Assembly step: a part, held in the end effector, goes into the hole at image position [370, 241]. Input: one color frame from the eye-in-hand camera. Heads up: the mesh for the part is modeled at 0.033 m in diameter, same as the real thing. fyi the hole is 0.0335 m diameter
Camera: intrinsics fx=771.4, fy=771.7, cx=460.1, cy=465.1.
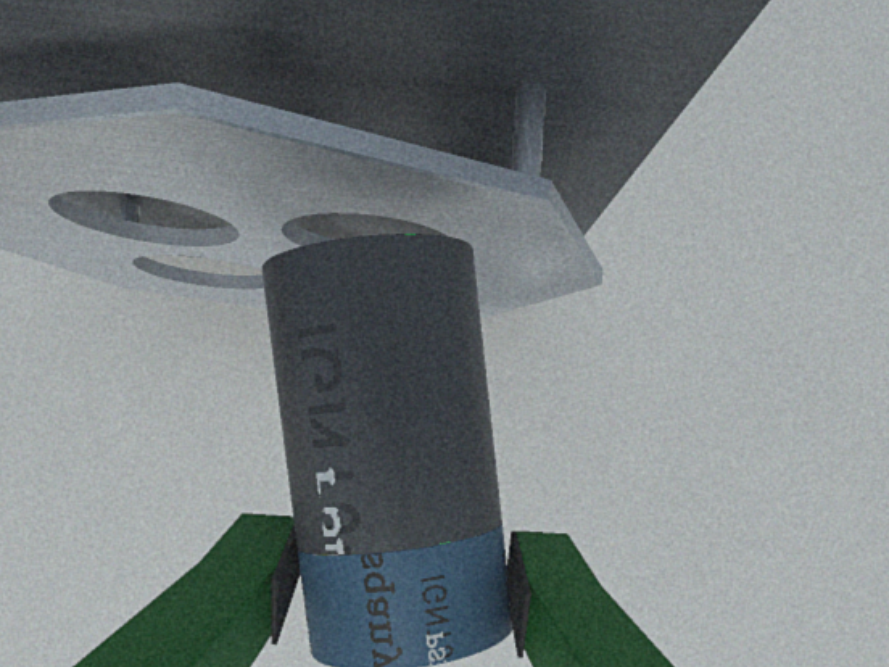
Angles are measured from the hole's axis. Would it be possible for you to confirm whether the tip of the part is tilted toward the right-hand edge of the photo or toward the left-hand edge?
It is tilted toward the left-hand edge.
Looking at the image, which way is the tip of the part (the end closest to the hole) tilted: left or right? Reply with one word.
left
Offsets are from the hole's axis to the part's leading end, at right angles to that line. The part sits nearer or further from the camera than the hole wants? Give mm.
Nearer, 28 mm.
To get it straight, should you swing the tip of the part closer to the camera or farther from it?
farther
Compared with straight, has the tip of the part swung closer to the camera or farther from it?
closer
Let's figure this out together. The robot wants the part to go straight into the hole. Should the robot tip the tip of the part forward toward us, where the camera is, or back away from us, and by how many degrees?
Back away from us, 2 degrees.
